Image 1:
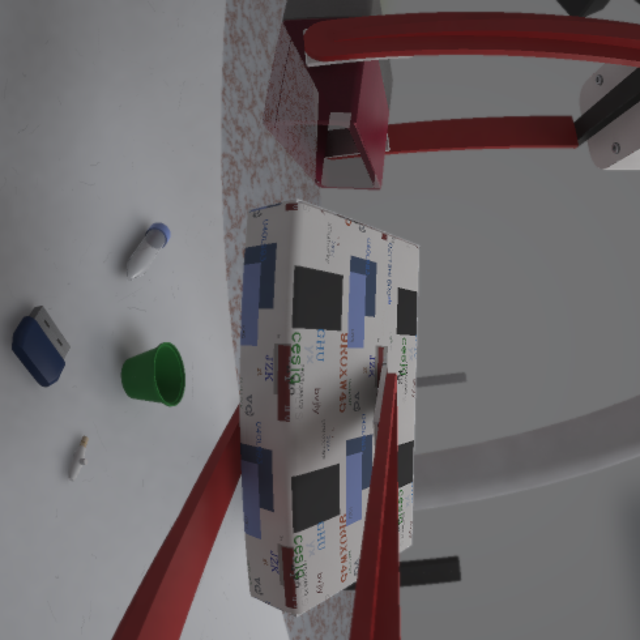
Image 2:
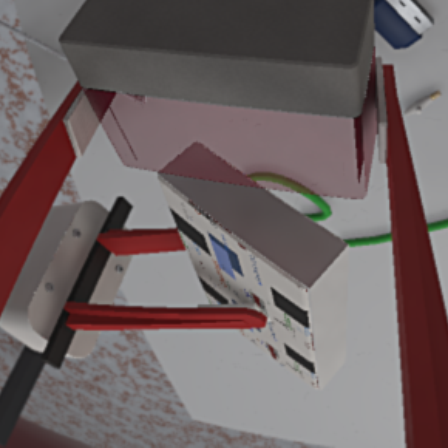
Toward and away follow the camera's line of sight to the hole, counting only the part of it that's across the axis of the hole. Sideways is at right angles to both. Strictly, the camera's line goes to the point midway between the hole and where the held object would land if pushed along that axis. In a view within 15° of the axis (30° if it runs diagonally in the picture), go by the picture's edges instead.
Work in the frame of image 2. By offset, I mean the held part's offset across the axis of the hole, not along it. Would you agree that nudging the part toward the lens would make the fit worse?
Yes
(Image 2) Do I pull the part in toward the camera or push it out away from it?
Push it out away from the camera, 4.2 mm.
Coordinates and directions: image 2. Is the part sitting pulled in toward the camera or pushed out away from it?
Pulled in toward the camera, 4.2 mm.
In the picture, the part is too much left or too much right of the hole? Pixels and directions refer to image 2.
Too much left
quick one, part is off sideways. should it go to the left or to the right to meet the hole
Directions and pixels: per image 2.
to the right
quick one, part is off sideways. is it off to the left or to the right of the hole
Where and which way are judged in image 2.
to the left
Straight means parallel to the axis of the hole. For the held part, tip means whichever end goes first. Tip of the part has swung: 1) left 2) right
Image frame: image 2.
2
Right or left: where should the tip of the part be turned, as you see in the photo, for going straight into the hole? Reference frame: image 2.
left
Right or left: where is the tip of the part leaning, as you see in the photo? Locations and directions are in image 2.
right
